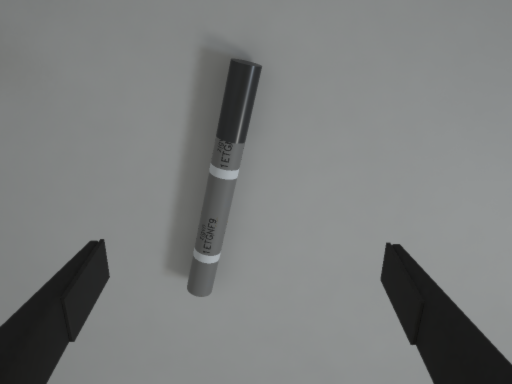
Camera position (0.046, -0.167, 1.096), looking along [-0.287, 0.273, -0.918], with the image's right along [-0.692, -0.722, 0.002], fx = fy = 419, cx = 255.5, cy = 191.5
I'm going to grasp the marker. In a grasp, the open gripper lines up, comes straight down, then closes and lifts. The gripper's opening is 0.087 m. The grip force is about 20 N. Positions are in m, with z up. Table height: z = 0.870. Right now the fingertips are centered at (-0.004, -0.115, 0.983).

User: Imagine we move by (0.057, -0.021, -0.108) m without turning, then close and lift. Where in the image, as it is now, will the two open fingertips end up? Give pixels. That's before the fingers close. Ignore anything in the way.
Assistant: (113, 44) and (287, 47)

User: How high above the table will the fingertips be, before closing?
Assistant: 0.005 m

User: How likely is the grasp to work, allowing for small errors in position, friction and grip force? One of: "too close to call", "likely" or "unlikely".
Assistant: unlikely

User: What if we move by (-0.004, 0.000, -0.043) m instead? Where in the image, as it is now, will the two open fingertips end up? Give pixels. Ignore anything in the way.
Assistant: (149, 207) and (359, 210)

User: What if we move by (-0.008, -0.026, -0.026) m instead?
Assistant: (194, 189) and (435, 192)
